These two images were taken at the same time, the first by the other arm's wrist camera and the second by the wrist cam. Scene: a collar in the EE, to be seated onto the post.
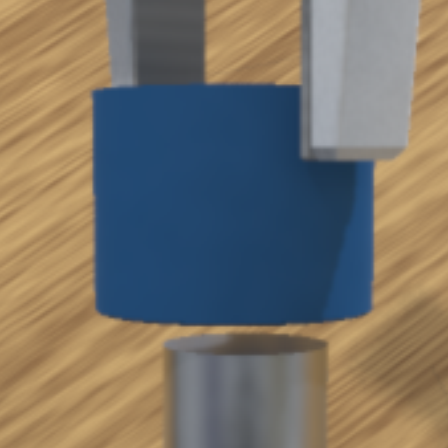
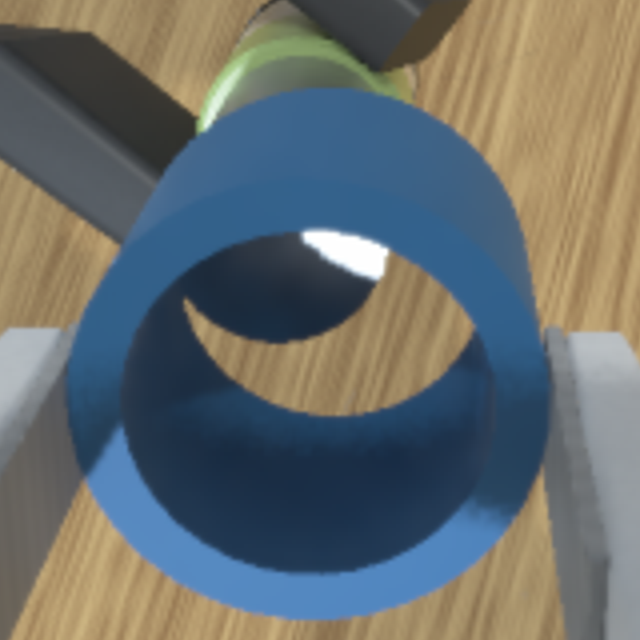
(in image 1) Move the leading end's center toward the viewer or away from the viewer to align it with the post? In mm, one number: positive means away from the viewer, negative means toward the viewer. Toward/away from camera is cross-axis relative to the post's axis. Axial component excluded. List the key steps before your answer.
Image 1: leading end at (234, 309), post at (245, 343)
Image 2: leading end at (332, 277), post at (274, 240)
Let g be the gap along the axis, d the offset away from image 1's camera, and s the offset to the right in image 1
s ≈ -1.1 mm
In image 1 it looks 3.3 mm out along the axis: 0.99 g + 0.14 d = 3.3
In image 2 it looks 4.6 mm across the axis (right is positive): 0.95 d - 0.32 s = 4.6
Solving: g = 2.7 mm, d = 4.5 mm
Answer: -4.5
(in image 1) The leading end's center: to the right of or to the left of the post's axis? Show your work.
Leading end at (234, 309), post at (245, 343)
Gap along the axis ≈ 2.8 mm
Pushed straight on, it lands at (234, 337)
Its miss has a component of 11.4 px to the left
Scale that way ≈ 10.21 px/mm
Offset = 11.4 / 10.21 = 1.1 mm
Answer: Left
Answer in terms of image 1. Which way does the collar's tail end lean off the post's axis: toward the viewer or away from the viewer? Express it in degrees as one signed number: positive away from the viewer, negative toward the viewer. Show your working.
If it were straight, the collar would be seen about 84° from end-on
It's seen about 84° from end-on
Its tail end leans 84 - 84 = 0°
Answer: 0
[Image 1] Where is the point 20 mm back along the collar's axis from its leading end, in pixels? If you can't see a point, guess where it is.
(233, 106)
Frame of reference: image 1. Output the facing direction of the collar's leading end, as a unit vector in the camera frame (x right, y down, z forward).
[0.00, 0.99, 0.12]
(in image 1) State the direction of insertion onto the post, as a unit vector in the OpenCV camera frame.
[0.00, 0.99, 0.12]
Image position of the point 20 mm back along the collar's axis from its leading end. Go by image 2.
(310, 399)
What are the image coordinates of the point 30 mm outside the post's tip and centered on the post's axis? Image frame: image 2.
(218, 427)
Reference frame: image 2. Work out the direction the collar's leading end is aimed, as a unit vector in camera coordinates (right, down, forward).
[0.00, -0.30, 0.95]
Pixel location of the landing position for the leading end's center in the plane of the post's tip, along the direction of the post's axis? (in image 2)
(335, 263)
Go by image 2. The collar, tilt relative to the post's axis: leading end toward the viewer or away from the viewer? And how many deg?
0°
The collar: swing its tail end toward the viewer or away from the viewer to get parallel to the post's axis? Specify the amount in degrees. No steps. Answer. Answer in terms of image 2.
0°
